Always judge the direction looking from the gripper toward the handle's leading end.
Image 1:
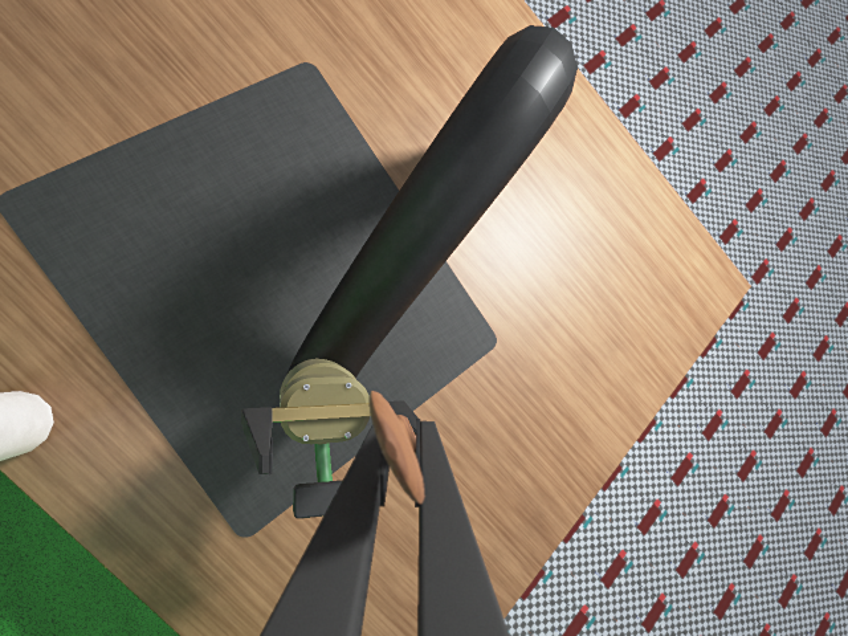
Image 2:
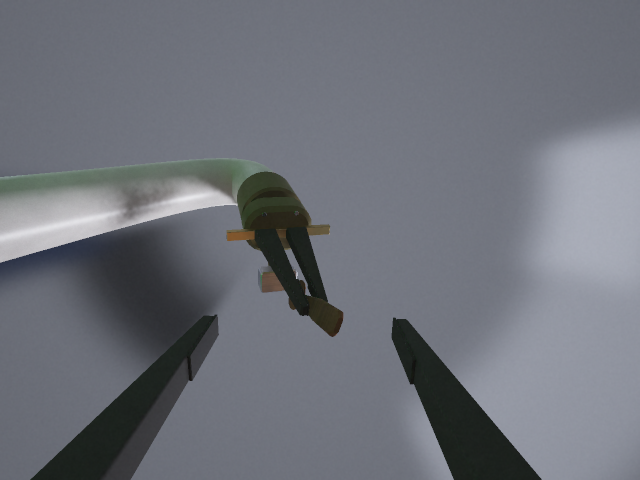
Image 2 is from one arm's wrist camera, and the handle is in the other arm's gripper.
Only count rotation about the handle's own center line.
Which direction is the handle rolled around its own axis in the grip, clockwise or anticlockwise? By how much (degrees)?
26° anticlockwise

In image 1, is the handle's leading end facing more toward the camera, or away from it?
away

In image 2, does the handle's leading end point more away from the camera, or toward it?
toward
